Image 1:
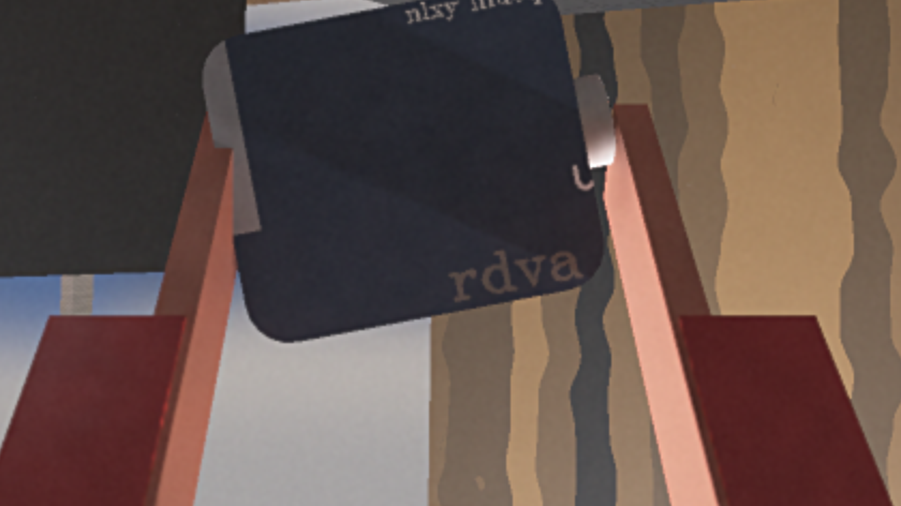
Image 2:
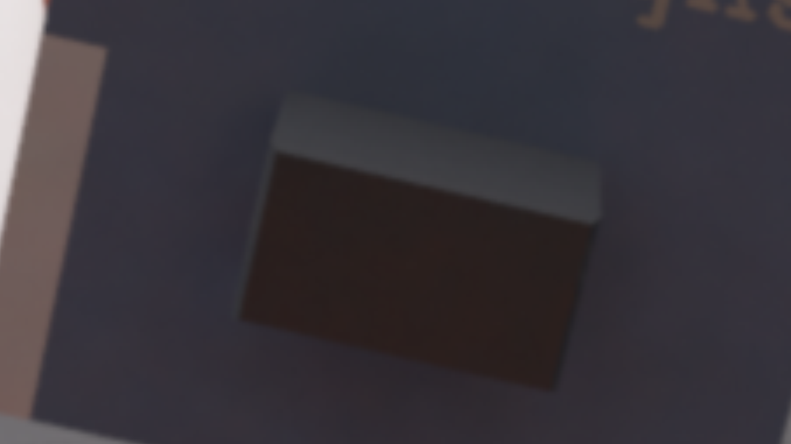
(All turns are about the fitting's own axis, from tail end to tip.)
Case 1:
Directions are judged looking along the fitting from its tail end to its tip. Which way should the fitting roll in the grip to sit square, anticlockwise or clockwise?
clockwise
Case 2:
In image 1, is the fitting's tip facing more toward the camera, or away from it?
away
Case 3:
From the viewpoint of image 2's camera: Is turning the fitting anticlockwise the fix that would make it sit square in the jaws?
yes
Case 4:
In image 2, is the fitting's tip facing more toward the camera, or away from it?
toward
